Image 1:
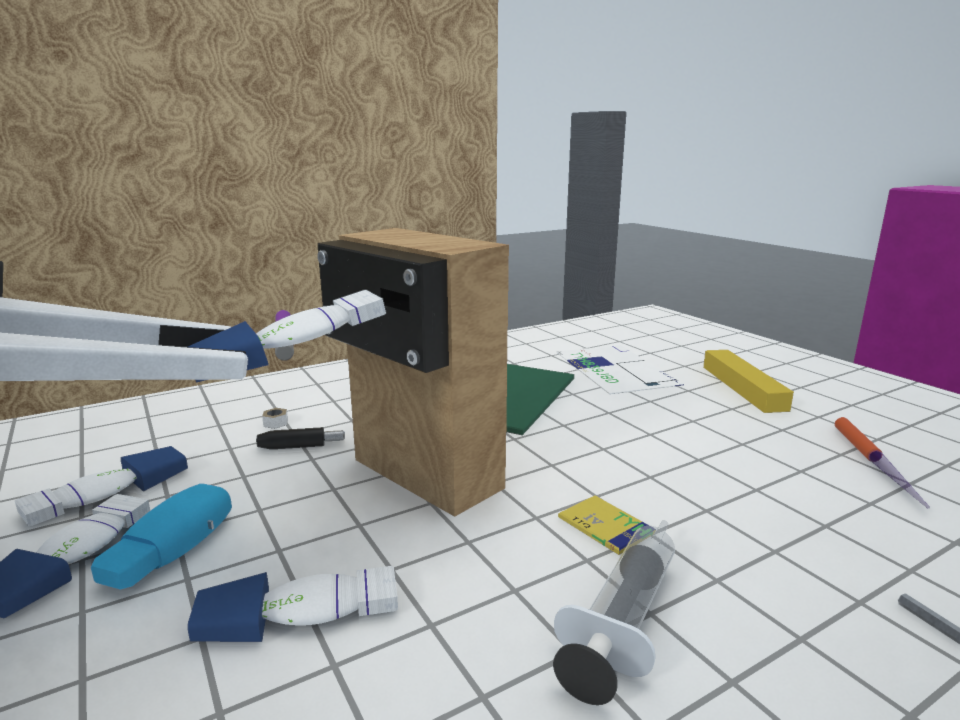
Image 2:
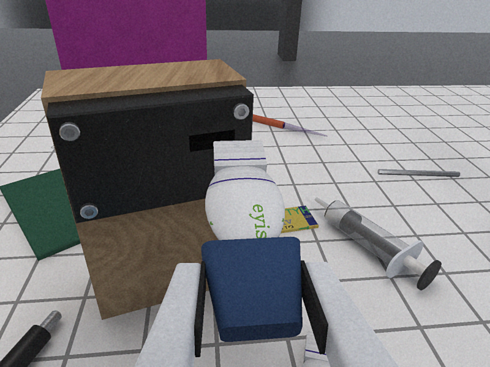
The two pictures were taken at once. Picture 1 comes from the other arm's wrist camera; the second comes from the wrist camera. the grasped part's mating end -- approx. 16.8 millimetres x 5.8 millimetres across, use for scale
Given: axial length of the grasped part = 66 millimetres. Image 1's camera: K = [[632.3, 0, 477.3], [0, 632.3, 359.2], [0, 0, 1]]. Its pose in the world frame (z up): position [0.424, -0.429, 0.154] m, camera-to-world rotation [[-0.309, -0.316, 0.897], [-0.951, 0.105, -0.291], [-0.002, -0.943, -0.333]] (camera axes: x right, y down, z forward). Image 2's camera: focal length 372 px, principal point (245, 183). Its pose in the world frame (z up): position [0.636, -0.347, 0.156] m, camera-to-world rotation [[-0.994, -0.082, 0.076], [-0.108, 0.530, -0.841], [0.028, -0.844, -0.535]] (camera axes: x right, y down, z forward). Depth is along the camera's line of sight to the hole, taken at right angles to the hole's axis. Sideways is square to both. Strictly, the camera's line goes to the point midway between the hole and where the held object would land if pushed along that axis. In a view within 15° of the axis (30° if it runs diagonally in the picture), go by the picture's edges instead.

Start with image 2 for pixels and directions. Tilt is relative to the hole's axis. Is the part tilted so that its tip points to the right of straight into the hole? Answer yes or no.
yes
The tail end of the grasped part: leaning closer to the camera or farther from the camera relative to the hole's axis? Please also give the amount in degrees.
1 deg farther
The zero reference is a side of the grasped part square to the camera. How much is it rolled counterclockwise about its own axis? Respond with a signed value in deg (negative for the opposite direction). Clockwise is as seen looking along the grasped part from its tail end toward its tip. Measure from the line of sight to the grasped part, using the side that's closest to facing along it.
-7
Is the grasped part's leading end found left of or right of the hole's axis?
right
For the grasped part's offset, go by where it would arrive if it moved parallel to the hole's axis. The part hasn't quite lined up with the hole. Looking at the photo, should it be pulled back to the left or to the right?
It should be pulled back to the left.
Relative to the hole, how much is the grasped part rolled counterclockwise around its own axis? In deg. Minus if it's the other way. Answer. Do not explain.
2
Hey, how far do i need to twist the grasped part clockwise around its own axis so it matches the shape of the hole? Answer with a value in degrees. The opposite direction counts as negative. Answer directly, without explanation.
2
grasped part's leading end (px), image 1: (376, 301)
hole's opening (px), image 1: (394, 299)
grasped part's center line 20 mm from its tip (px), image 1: (324, 319)
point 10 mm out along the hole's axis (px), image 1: (373, 304)
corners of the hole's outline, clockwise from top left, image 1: (380, 287), (409, 295), (409, 312), (381, 304)
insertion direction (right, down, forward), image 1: [0.70, -0.24, 0.67]
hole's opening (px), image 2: (212, 140)
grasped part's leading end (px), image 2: (237, 147)
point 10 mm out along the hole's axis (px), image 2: (220, 152)
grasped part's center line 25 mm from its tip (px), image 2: (244, 198)
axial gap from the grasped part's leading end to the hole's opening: 12.7 mm
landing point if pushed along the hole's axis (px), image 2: (225, 132)
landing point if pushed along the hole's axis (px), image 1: (403, 295)
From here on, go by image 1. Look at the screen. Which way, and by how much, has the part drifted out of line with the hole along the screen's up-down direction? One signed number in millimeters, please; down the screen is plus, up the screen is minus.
-1.0 mm
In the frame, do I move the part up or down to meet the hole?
down
